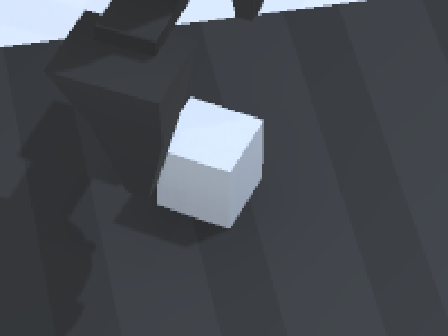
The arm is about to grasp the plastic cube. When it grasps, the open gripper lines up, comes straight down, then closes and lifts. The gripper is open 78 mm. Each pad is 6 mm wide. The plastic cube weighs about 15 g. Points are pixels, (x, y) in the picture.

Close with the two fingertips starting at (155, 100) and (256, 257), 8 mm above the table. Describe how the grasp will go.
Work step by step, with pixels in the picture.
Way in: clear.
The fingers overlap it by 18 mm from their tips.
Width at the pads: 35 mm
Once gripped, the pads press on it about 10° from head-on.
Weight: about 15 g
Center of mass: (210, 162), 2 mm horizontally from the middle of where it's gripped
The pads can hold that.
Answer: It's held firmly, and lifts cleanly.
